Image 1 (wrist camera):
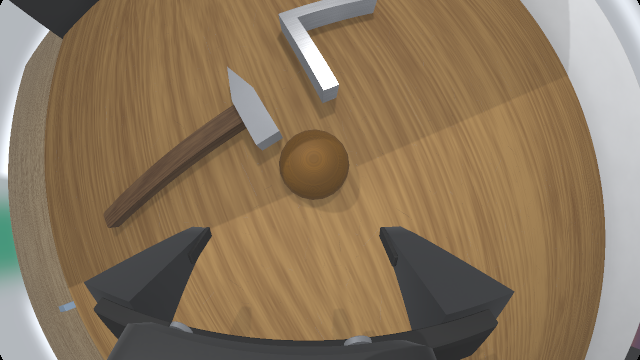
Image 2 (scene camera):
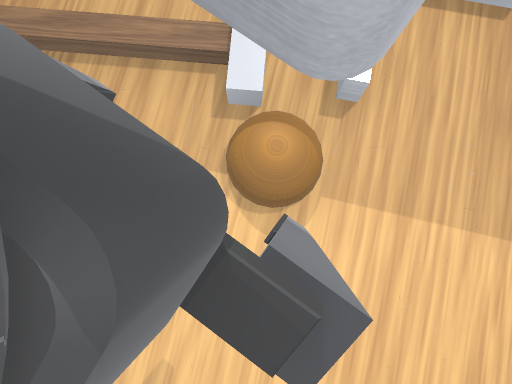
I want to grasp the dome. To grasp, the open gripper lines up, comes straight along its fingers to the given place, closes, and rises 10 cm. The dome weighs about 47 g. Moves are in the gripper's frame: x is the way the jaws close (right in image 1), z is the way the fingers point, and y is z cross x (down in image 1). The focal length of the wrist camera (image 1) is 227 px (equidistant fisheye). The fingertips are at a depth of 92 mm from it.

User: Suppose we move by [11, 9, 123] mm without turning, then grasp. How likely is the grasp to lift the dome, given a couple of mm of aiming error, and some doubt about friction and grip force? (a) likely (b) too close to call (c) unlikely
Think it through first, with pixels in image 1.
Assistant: Open fingertips: [277, 167] and [355, 166]
Their height above the table: 5 mm
Way in: clear.
The fingers overlap it by 28 mm from their tips.
Width at the pads: 64 mm
Once gripped, the pads press on it about 15° from head-on.
Weight: about 47 g
Center of mass: [314, 162]
The pads can hold that.
Answer: a
